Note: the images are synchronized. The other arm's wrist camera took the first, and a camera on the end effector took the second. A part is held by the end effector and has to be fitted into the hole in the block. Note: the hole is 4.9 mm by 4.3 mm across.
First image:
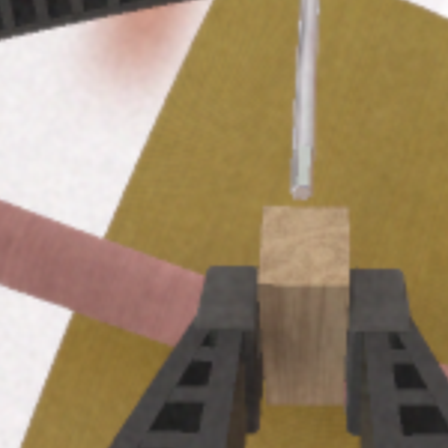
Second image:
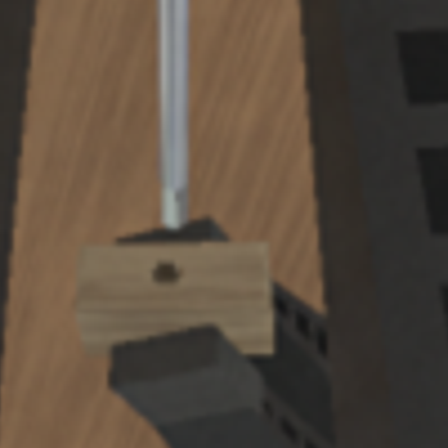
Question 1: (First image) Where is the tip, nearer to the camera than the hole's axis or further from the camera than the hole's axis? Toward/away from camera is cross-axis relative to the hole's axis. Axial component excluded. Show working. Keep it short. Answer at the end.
The first image: tip at (301, 193), hole at (305, 273)
The second image: tip at (174, 218), hole at (166, 272)
Let g be the gap along the axis, d the offset away from the first image's camera, and s the offset to the right in the first image
s ≈ -1.0 mm
In the first image it looks 13.7 mm out along the axis: 0.75 g - 0.66 d = 13.7
In the second image it looks 2.2 mm across the axis (right is positive): -1.0 d + 0.09 s = 2.2
Solving: g = 16.3 mm, d = -2.3 mm
Answer: nearer
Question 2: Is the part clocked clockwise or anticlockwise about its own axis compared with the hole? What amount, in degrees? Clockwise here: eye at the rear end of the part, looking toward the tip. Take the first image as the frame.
Can't tell exactly from this view: probably between 53° clockwise and 13° clockwise. A closer look or another angle would help.
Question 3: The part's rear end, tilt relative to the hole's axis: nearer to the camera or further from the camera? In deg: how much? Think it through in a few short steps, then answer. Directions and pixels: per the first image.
Tip at (301, 193)
50 mm back along its center line: (309, 19)
If it were straight, that would be at (308, 30)
The difference has a component of 11.2 px nearer to the camera
At about 3.9 px/mm, that's 11.2 / 3.9 = 2.9 mm
Its rear end leans asin(2.9 / 50) = 3° that way, so its tip points further from the camera
Answer: nearer, 3°
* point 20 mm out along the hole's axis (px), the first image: (307, 187)
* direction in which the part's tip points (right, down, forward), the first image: [0.03, 0.79, -0.62]
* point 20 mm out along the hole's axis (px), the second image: (156, 199)
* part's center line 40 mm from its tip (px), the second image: (172, 37)
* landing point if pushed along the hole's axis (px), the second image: (181, 277)
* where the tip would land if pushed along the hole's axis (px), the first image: (299, 263)
